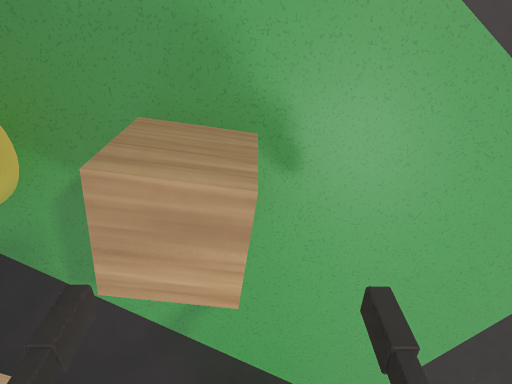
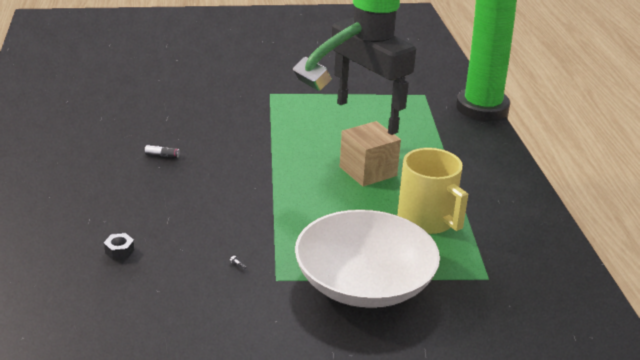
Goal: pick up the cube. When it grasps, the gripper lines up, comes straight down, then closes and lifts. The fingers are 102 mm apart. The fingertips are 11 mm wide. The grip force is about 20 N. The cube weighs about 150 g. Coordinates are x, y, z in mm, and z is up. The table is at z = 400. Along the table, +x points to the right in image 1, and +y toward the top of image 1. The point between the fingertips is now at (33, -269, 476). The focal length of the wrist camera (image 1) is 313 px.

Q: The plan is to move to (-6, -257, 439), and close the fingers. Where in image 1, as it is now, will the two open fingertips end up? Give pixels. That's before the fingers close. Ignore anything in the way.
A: (42, 216) and (260, 217)

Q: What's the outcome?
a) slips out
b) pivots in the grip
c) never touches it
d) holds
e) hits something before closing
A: d

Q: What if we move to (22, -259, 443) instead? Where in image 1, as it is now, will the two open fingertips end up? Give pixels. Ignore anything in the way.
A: (98, 224) and (320, 225)

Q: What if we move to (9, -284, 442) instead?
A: (86, 263) and (289, 265)

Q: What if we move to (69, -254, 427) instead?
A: (205, 196) and (411, 197)

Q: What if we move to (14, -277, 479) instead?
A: (49, 317) and (312, 318)

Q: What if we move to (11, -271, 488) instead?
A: (19, 326) and (308, 328)

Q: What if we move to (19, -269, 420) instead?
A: (117, 214) and (306, 215)

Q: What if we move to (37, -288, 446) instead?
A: (141, 275) and (346, 276)
